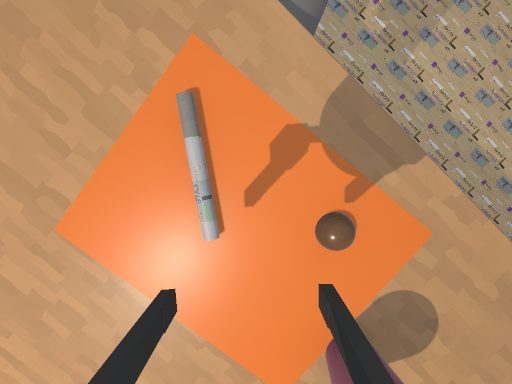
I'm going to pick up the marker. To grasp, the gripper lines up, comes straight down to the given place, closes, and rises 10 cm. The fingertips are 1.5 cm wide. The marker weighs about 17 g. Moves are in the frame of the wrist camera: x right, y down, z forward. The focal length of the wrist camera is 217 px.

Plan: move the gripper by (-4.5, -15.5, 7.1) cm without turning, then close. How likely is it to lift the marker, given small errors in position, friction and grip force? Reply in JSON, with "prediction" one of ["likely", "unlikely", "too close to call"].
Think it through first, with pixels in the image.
Open fingertips: (156, 96) and (248, 92)
Their height above the table: 0.8 cm
Way in: clear.
The fingers overlap it by 0.8 cm from their tips.
Width at the pads: 1.6 cm
Once gripped, the pads press on it head-on.
Weight: about 17 g
Center of mass: (198, 168), 6.7 cm horizontally from the middle of where it's gripped
The pads can hold that.
Answer: {"prediction": "likely"}
